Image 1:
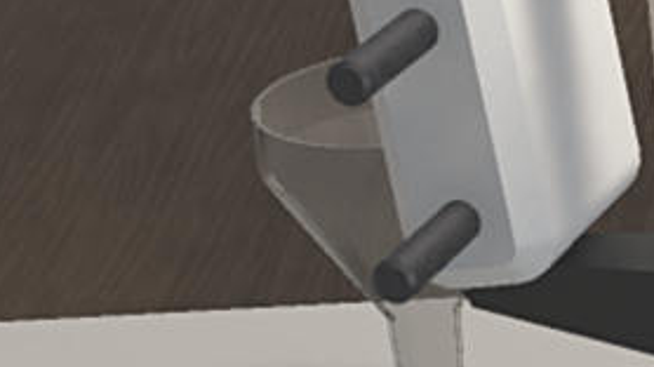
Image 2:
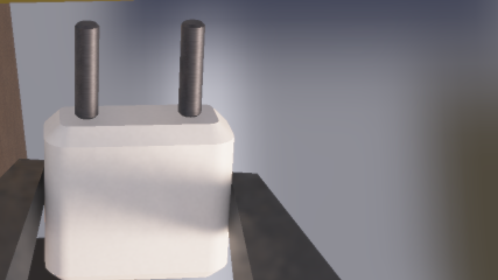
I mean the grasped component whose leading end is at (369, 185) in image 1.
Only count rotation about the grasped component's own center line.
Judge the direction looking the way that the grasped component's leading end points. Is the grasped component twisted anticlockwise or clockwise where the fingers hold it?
clockwise
